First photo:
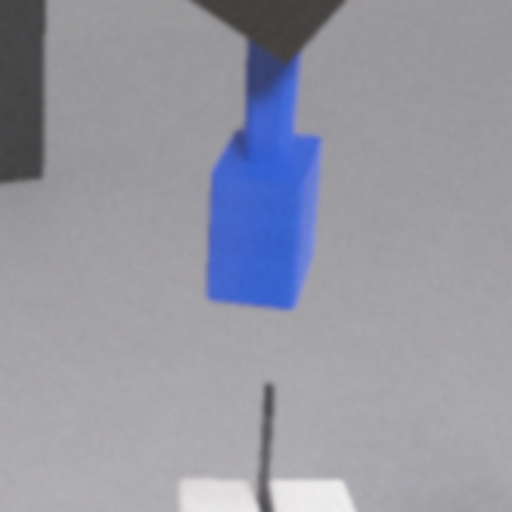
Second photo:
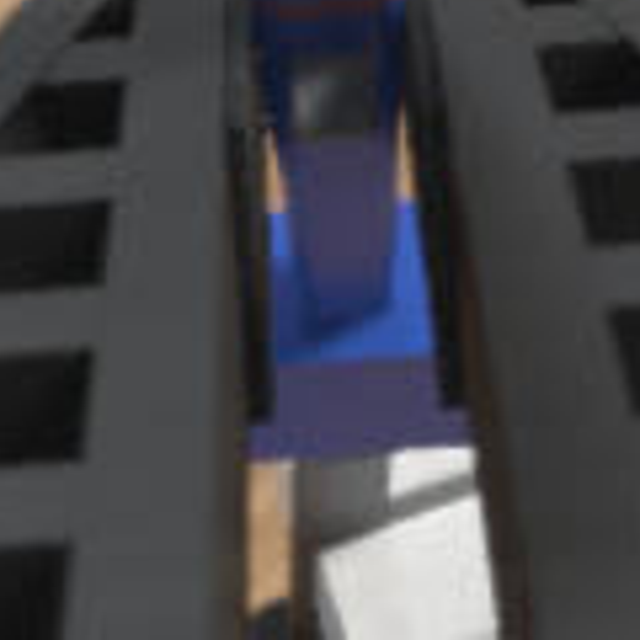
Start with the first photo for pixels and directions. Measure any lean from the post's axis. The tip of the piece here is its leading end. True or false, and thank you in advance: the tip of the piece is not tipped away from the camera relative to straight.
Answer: True
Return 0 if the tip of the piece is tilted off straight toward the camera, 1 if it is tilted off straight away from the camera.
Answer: 0
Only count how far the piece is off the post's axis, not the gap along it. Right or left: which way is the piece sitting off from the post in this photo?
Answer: left
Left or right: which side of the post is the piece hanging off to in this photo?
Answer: left
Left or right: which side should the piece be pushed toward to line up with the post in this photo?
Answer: right
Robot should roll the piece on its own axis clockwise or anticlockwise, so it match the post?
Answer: anticlockwise
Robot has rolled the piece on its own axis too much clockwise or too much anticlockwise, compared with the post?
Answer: clockwise
